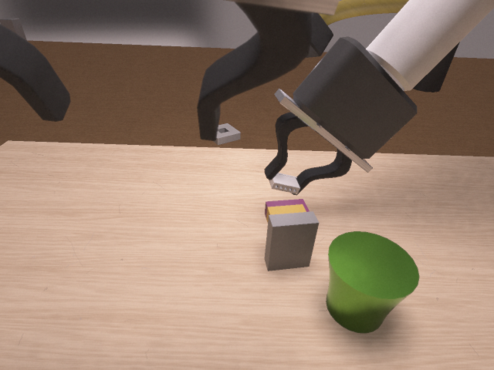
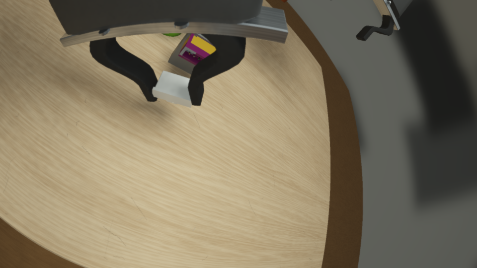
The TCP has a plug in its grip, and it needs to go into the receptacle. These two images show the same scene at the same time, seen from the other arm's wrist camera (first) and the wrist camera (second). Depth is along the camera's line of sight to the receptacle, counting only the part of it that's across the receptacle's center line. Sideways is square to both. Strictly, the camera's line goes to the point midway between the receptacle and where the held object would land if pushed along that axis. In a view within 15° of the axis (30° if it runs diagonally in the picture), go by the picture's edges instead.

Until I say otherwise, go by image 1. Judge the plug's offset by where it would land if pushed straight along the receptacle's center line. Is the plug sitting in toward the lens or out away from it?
out
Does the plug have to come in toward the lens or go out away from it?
in
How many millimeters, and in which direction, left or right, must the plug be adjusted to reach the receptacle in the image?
7.3 mm, left
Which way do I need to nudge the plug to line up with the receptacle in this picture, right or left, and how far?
Left, 7.3 mm
